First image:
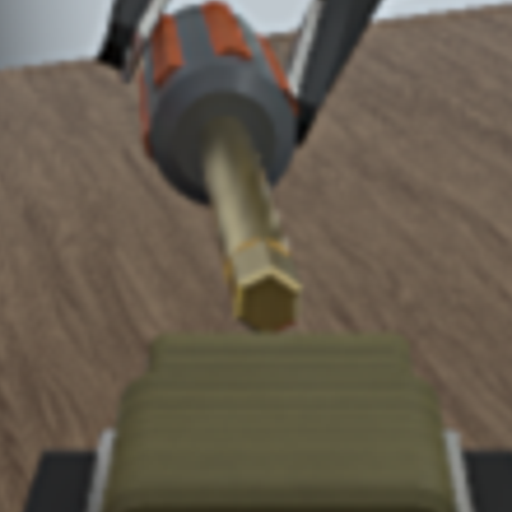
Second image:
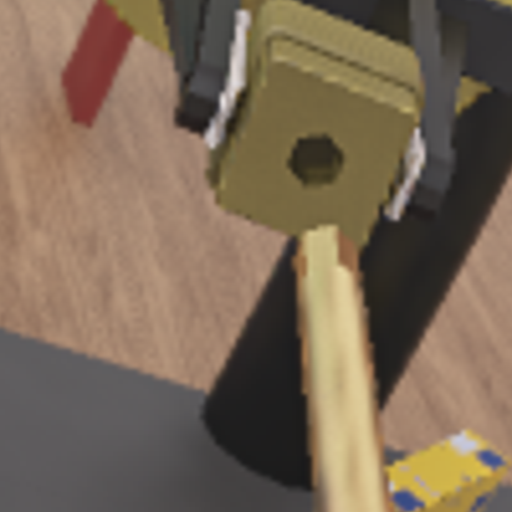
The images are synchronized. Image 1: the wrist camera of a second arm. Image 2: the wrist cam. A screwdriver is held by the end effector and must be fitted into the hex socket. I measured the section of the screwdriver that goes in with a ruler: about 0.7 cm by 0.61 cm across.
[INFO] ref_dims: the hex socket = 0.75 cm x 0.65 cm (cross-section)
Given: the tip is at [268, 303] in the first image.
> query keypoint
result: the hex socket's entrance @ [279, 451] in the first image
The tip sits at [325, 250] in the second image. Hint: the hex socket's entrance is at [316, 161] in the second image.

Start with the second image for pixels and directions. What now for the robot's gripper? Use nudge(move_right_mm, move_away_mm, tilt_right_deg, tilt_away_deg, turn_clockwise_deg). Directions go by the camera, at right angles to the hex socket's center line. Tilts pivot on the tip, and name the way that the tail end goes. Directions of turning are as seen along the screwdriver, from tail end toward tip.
nudge(-0.6, -1.1, -2, -8, 6)
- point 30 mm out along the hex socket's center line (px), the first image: [279, 294]
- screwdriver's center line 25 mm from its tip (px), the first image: [249, 233]
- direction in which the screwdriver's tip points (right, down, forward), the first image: [0.09, 0.19, -0.98]
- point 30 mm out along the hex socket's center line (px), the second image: [319, 242]
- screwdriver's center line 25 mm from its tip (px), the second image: [338, 367]
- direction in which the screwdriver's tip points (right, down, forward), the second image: [-0.09, -0.58, 0.81]
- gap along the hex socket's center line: 29.6 mm
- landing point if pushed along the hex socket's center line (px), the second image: [321, 169]
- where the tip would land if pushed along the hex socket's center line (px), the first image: [266, 460]
